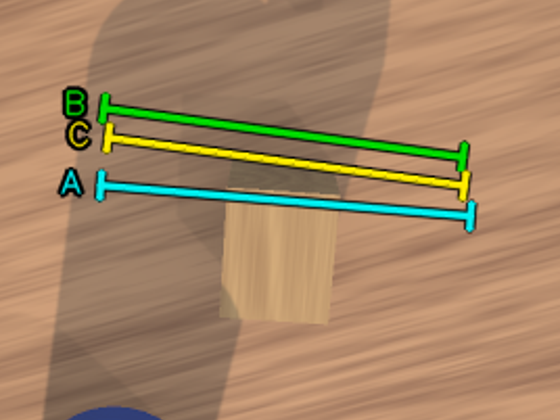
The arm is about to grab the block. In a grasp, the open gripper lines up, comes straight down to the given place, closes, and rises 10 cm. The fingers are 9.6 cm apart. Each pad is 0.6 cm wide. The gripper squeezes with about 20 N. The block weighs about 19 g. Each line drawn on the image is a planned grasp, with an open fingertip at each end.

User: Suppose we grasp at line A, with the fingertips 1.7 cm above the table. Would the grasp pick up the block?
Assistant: Yes
